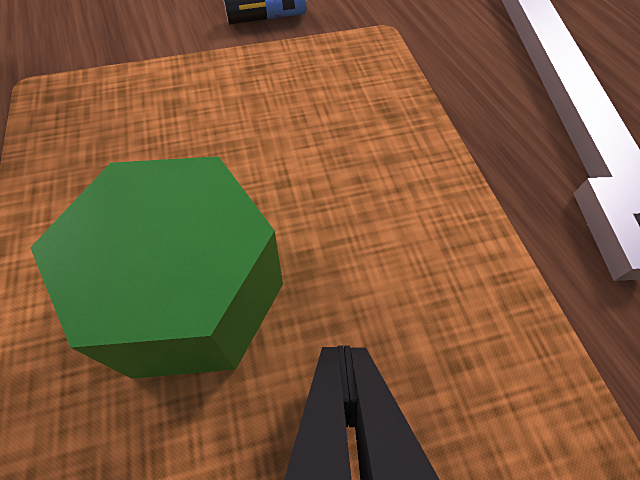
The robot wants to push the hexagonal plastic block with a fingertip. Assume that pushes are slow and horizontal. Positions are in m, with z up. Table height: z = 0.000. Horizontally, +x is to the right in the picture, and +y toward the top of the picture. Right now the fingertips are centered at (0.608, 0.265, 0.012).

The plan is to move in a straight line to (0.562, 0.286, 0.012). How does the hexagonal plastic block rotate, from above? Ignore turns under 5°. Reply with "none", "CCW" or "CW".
none

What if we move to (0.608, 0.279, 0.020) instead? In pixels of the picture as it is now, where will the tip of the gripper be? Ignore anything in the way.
(343, 310)
